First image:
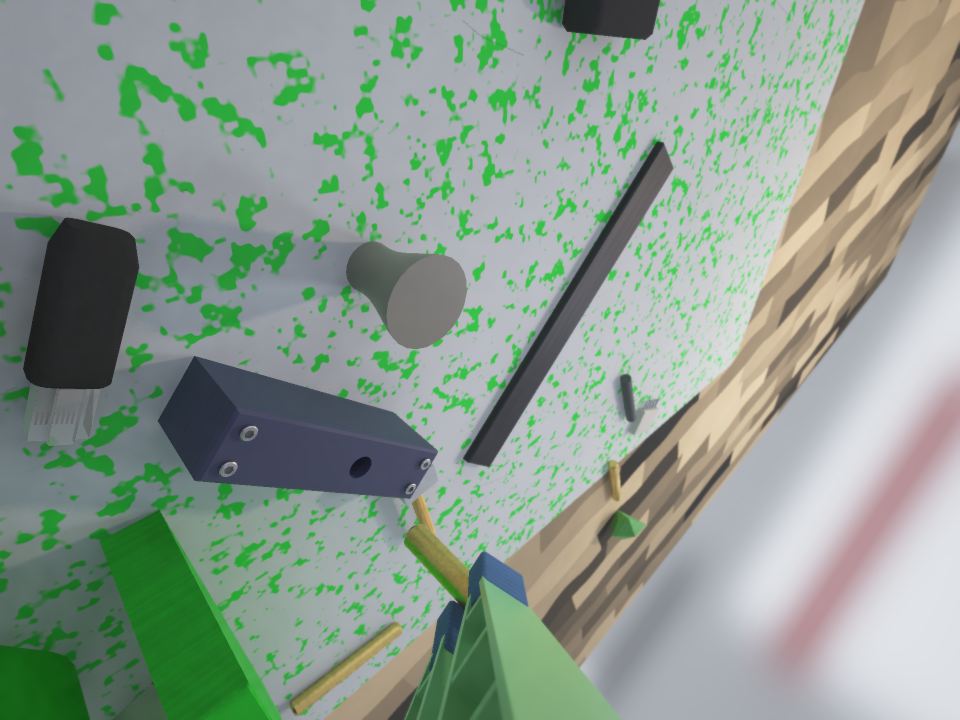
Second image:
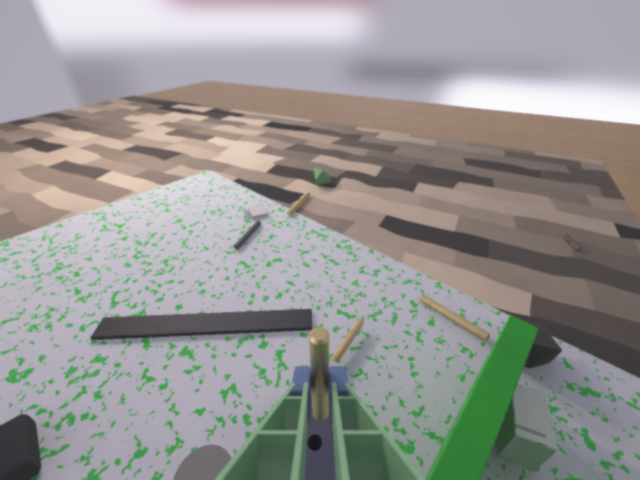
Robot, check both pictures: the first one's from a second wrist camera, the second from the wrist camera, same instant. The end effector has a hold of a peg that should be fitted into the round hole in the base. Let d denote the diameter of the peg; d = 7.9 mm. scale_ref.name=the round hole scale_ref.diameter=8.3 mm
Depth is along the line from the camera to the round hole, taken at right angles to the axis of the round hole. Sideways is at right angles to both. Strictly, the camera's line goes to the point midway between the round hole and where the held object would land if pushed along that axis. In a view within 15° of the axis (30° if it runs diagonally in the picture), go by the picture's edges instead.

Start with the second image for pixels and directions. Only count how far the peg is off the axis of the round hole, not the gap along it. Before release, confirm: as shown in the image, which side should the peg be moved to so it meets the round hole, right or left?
Left
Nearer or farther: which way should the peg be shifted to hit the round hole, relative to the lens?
Nearer
